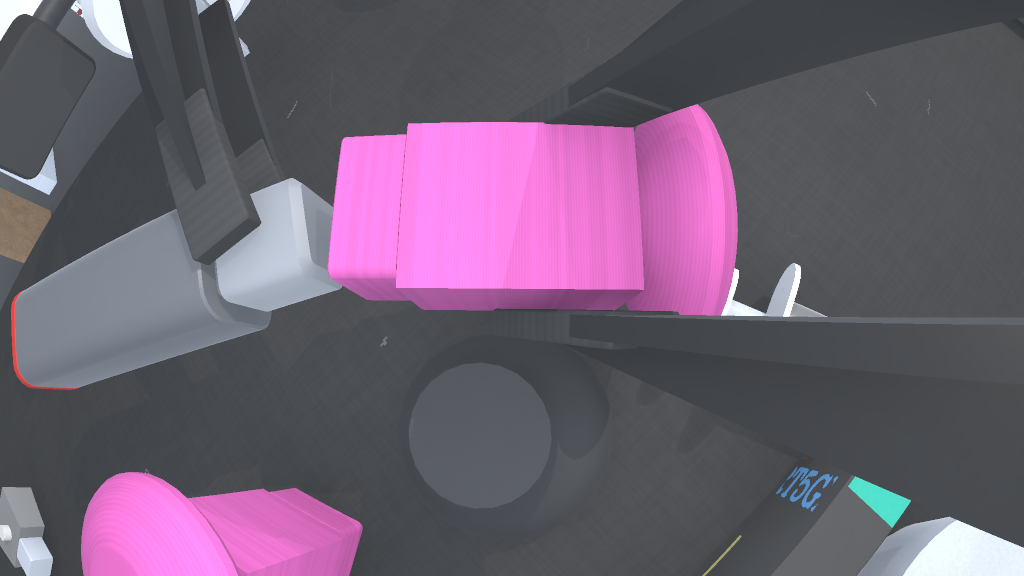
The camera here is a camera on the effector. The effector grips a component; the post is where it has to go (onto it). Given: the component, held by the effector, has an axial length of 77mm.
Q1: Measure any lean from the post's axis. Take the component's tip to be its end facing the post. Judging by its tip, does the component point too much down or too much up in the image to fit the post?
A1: up
